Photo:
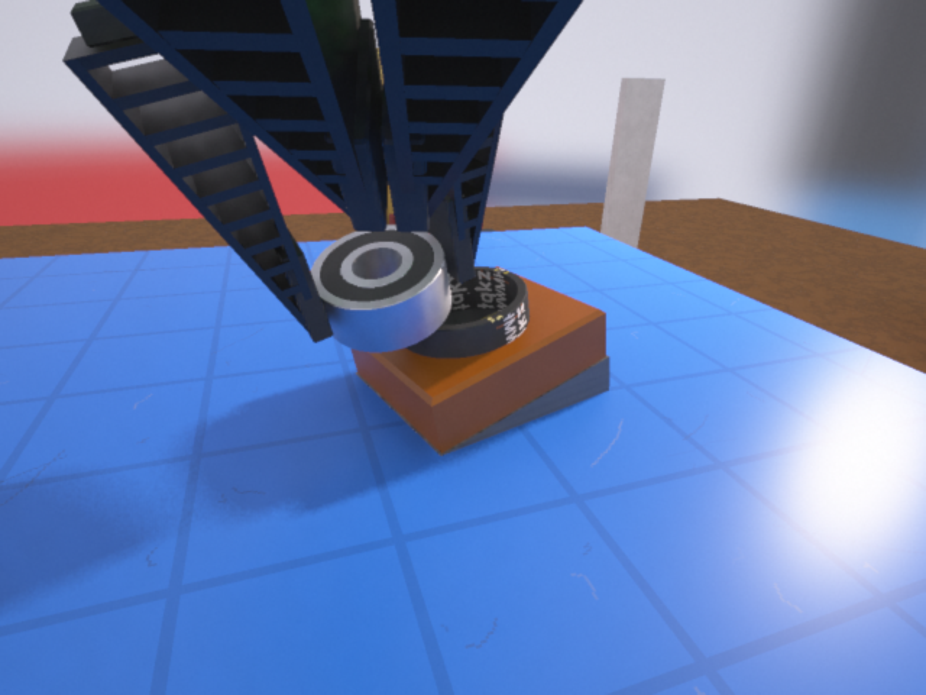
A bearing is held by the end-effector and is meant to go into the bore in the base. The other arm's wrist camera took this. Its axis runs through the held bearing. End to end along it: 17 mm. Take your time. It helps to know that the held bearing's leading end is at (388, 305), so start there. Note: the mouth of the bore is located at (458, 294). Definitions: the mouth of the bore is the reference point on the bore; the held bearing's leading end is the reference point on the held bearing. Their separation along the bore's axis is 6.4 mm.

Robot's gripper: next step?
Tilt the bearing's rear end 14° away from the viewer, pivoting on its leading end. Shift the bearing 23 mm to the right and 11 mm away from the viewer. Then push it straight in.

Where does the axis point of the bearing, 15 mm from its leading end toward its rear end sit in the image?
(378, 267)

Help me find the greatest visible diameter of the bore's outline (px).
119 px

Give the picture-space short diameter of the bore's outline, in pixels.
53 px

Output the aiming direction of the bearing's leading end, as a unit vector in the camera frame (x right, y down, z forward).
[0.11, 0.70, 0.71]

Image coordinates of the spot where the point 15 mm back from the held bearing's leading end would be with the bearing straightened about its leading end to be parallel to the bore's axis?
(378, 261)

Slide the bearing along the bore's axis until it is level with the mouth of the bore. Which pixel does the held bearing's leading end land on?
(392, 323)
